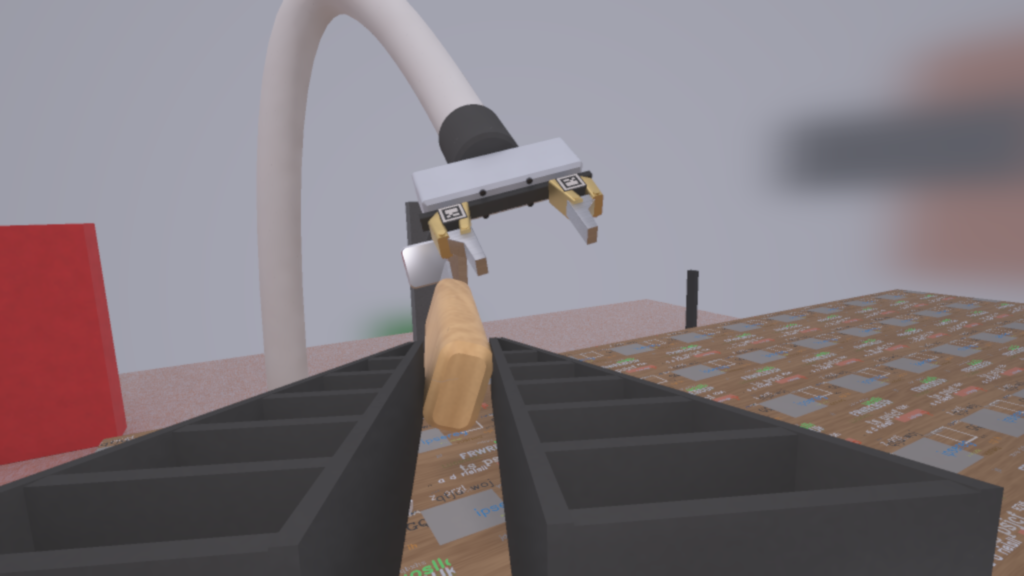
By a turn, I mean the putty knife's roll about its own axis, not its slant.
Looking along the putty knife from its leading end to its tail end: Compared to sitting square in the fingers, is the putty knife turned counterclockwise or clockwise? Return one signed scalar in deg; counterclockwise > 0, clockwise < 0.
18.1
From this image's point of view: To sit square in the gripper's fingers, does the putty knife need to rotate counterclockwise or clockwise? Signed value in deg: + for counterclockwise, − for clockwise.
18.1
